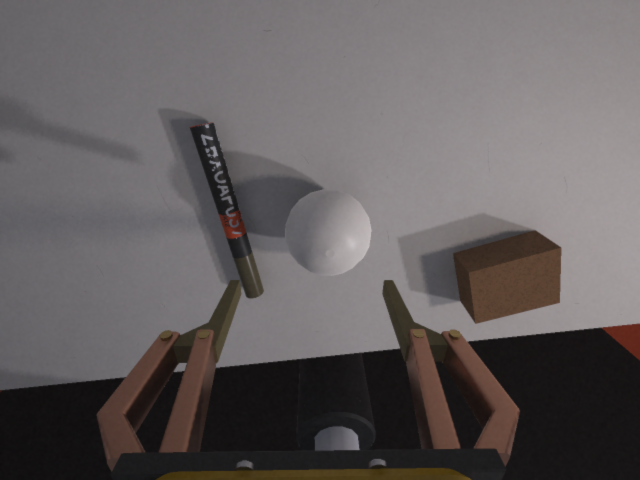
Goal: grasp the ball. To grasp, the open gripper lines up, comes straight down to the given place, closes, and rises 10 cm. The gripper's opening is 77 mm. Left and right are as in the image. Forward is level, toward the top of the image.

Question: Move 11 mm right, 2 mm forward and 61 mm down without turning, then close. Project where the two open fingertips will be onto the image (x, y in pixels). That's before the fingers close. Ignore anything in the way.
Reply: (273, 234) and (381, 235)

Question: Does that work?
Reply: Yes.

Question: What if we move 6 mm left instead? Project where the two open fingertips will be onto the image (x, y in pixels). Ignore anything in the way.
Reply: (229, 287) and (371, 287)

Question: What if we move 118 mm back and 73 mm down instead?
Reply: (271, 347) and (355, 346)

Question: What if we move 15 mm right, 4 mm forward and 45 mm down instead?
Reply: (276, 241) and (391, 242)

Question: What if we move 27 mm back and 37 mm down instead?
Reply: (256, 287) and (368, 287)

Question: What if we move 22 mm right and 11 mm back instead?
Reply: (282, 302) and (420, 302)

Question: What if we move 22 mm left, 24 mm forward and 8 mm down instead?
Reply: (196, 241) and (343, 242)

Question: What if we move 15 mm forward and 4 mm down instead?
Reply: (239, 259) and (383, 260)

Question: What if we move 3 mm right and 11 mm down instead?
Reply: (249, 275) and (383, 275)
